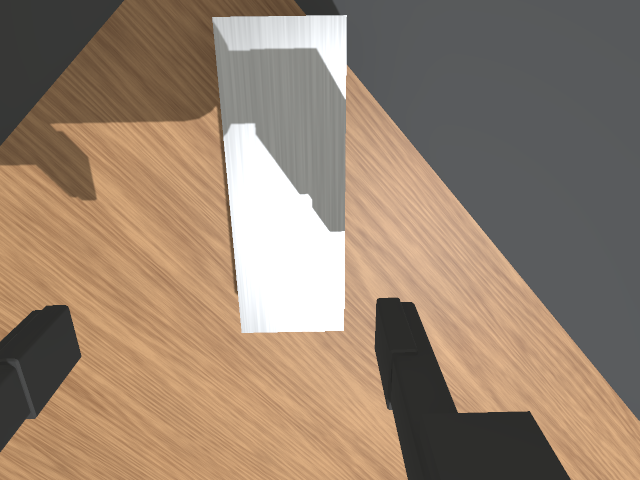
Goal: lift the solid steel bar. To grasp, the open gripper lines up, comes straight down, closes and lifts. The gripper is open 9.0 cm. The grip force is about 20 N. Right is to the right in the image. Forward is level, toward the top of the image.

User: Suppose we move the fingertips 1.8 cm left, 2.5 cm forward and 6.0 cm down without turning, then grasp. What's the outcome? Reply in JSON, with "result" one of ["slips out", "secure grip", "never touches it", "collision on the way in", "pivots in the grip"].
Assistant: {"result": "collision on the way in"}
